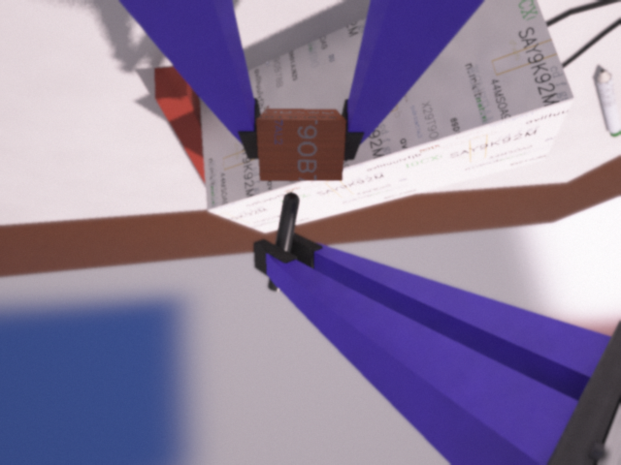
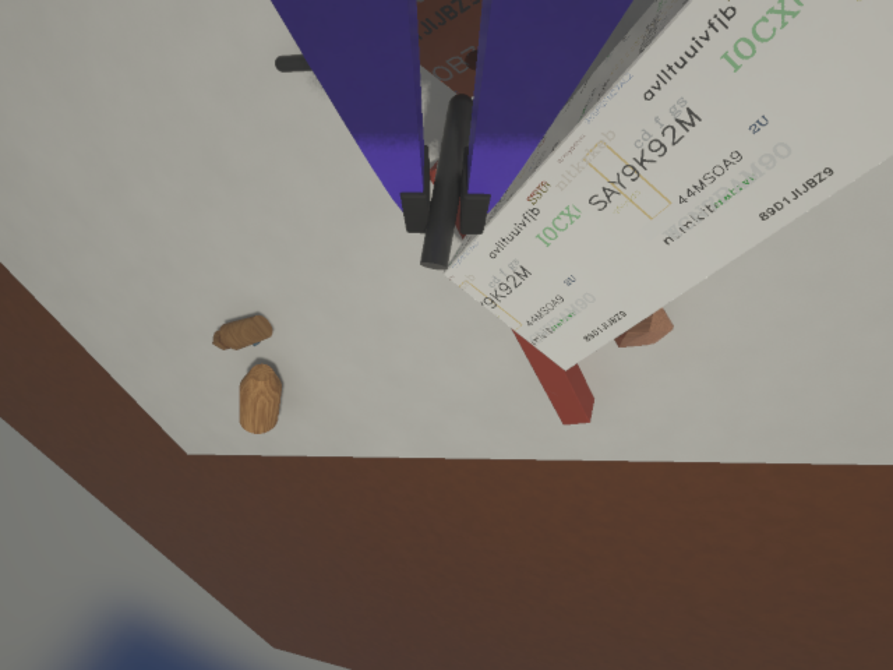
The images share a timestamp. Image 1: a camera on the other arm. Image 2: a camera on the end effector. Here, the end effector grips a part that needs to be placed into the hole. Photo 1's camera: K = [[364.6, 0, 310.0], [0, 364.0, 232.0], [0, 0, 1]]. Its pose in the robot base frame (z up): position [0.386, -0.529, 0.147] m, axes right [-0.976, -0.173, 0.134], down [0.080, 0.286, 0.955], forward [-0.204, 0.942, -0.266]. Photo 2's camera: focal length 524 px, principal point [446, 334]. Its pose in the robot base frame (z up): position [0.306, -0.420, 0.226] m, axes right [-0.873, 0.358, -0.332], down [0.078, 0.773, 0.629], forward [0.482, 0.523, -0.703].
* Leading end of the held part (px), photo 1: [292, 192]
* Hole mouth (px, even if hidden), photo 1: [300, 164]
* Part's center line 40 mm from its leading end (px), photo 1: [276, 278]
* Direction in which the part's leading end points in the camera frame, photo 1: [0.19, -0.90, -0.39]
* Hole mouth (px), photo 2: [479, 60]
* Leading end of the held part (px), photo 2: [463, 95]
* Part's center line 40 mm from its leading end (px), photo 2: [436, 247]
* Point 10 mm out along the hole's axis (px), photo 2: [479, 94]
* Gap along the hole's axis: 10.6 mm
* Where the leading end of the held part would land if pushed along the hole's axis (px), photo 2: [464, 59]
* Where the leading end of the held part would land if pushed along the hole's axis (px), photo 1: [292, 166]
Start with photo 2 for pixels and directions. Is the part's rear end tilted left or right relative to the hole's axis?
Left
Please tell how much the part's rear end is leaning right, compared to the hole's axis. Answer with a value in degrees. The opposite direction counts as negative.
-9
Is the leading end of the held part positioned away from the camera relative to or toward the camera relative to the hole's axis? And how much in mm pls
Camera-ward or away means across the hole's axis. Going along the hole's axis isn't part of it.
Toward, 0.5 mm
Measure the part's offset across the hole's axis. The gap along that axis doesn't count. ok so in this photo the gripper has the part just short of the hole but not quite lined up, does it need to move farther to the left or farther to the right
farther to the right
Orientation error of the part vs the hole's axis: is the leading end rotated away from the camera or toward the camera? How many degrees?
Toward, 6°
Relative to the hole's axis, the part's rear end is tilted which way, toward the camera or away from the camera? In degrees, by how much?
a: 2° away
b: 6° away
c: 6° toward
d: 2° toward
b
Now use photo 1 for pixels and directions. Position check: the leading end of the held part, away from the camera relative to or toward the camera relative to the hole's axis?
Toward
